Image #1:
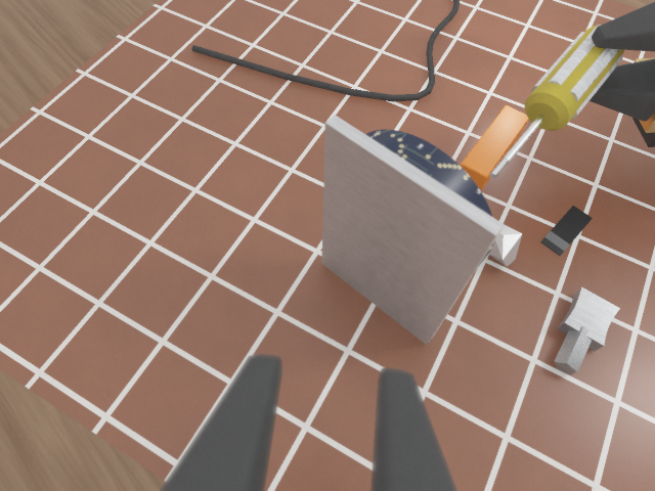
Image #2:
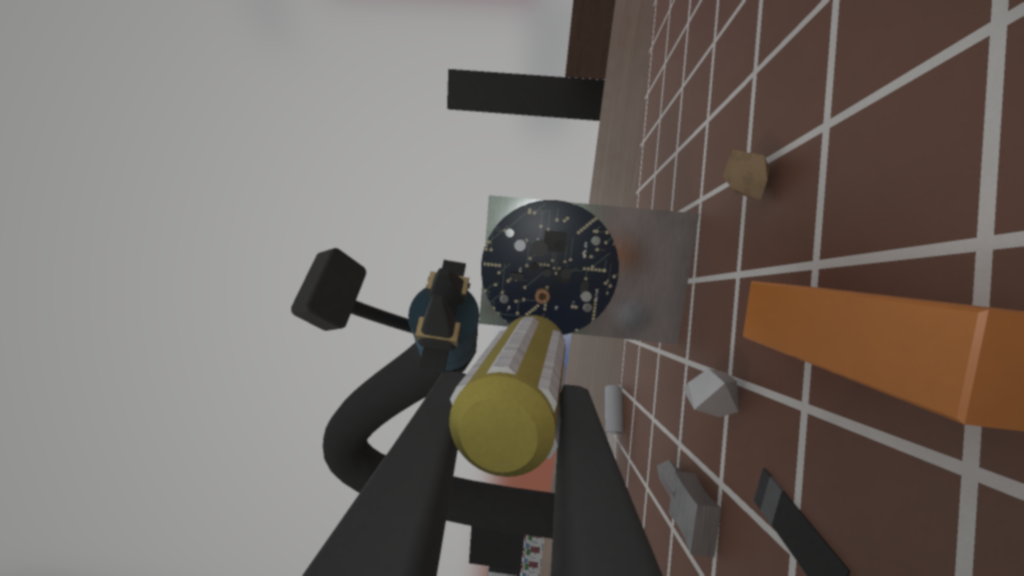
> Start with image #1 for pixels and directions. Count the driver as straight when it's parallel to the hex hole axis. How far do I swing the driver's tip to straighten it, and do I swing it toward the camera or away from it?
6°, toward the camera
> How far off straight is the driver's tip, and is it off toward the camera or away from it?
6°, away from the camera
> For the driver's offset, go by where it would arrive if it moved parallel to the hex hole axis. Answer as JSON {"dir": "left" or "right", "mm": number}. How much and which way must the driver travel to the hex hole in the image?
{"dir": "left", "mm": 3.8}
